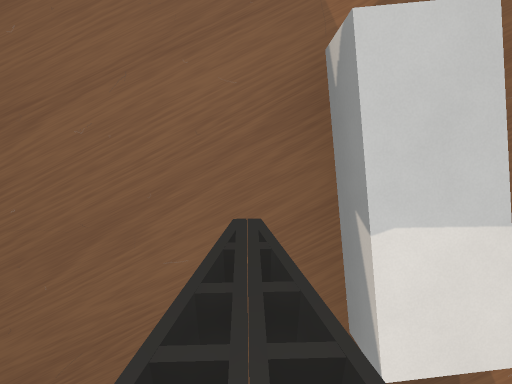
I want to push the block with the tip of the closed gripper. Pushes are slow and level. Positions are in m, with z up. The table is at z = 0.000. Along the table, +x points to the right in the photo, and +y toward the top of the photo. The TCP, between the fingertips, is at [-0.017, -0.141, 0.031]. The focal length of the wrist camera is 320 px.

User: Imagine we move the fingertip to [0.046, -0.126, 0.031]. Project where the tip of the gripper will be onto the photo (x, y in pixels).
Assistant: [427, 195]

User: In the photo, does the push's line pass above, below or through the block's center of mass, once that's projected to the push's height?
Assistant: Through it

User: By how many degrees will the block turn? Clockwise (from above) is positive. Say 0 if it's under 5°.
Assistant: 0
